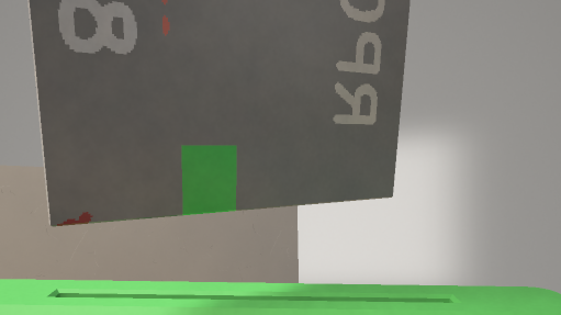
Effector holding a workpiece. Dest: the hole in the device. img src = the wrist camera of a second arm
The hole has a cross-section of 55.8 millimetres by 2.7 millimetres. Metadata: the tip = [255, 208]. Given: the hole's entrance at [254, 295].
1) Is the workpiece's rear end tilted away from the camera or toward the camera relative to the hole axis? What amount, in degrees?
0°
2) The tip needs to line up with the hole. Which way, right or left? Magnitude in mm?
Right, 0.1 mm
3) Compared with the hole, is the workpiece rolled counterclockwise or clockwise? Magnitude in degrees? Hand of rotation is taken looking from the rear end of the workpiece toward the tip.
Counterclockwise, 33°
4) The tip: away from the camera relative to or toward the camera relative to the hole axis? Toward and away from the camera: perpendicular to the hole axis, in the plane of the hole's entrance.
Away
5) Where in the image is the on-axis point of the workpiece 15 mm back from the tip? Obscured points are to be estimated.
[256, 96]
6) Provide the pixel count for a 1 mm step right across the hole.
7.1
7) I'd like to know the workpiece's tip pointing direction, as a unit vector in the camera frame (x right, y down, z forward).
[-0.02, 0.96, 0.27]
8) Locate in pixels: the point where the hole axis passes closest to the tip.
[255, 213]
